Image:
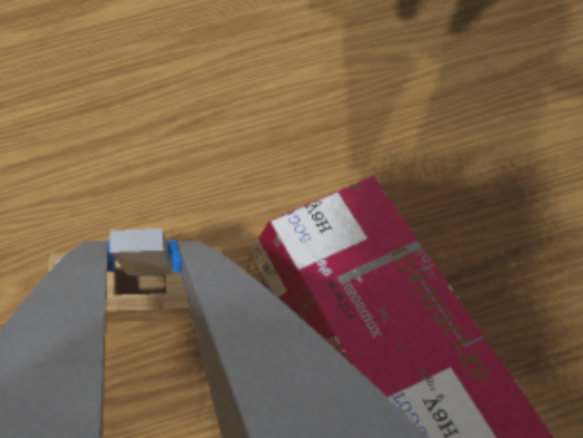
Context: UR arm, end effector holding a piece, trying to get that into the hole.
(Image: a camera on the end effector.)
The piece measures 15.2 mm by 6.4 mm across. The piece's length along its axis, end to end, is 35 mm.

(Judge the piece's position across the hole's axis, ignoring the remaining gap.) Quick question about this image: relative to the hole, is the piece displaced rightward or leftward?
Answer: It's displaced rightward.
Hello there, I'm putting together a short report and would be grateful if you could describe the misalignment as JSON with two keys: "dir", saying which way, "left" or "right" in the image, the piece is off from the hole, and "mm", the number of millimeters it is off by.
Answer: {"dir": "right", "mm": 4}
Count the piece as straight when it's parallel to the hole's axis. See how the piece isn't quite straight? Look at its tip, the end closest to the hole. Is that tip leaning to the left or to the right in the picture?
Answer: Right
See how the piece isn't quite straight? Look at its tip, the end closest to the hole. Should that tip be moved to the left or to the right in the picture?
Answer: Left
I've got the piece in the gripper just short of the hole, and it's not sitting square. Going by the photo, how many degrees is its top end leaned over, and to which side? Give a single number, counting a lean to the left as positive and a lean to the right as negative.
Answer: 6°
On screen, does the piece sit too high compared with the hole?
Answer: Yes
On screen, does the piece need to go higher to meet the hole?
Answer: No
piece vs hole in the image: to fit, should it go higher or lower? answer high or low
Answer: low
